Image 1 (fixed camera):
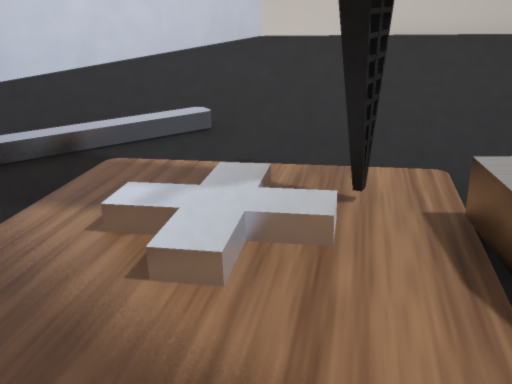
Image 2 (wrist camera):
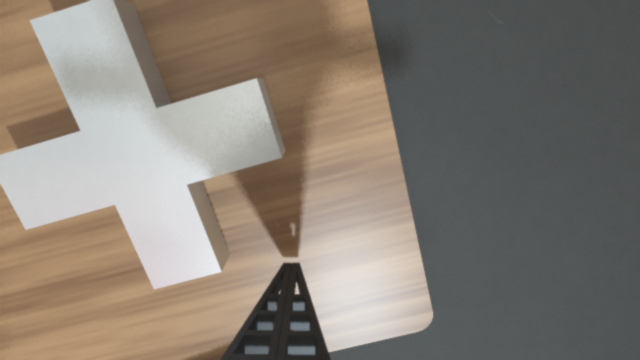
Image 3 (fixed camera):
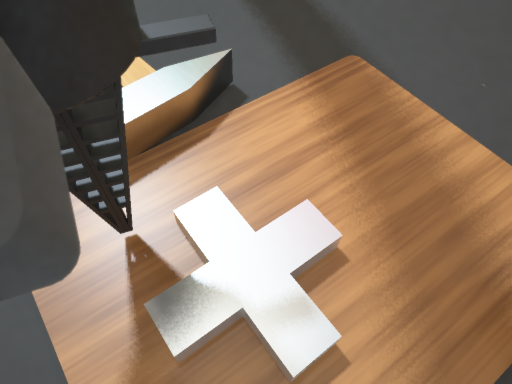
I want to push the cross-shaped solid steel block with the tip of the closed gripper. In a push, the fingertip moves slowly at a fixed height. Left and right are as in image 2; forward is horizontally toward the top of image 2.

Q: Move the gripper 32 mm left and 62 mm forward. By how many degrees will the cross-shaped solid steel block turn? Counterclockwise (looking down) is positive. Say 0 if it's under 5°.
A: 21

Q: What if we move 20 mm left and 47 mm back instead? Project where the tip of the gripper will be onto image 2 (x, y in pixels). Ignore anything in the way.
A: (251, 358)

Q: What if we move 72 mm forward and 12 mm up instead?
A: (284, 94)
